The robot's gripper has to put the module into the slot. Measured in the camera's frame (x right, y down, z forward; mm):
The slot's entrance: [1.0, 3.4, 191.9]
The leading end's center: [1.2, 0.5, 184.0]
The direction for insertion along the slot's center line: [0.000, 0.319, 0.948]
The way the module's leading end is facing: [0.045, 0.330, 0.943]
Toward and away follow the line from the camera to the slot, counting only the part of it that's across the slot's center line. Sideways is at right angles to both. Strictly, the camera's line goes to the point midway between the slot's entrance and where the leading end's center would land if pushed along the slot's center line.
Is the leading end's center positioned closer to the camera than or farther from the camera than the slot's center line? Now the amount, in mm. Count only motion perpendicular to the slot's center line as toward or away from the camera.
farther, 0.2 mm
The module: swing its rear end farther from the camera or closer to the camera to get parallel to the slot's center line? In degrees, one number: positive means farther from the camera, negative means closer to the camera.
-1
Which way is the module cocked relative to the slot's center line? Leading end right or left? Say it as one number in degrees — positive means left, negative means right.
-3
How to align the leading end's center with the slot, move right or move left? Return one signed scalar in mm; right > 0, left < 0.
-0.2
